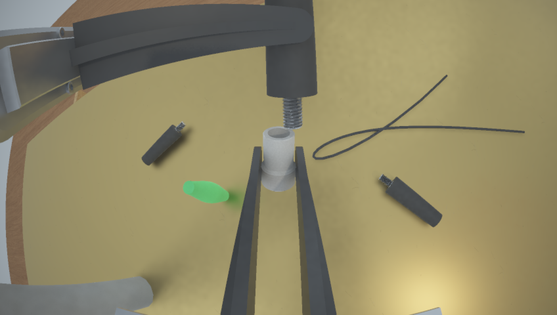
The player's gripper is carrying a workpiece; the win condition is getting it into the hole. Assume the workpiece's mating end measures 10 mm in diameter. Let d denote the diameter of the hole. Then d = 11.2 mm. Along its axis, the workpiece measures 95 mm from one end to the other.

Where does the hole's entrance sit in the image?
[278, 132]
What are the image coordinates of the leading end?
[292, 126]
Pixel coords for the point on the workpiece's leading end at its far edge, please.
[292, 123]
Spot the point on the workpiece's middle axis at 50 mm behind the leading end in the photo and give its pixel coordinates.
[289, 24]
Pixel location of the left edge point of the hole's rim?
[267, 132]
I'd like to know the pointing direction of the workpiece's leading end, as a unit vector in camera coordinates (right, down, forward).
[0.04, 0.91, 0.42]
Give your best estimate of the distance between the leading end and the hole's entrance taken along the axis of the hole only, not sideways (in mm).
2.7 mm
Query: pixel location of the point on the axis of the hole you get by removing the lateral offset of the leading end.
[278, 127]
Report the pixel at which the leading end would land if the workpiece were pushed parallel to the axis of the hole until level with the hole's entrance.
[292, 131]
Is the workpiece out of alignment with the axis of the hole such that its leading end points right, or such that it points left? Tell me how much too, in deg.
Right, 3°
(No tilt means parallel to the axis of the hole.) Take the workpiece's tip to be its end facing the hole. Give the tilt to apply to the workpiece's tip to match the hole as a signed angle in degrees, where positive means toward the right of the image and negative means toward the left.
-3°
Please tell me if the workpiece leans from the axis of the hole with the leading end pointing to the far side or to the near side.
Near side
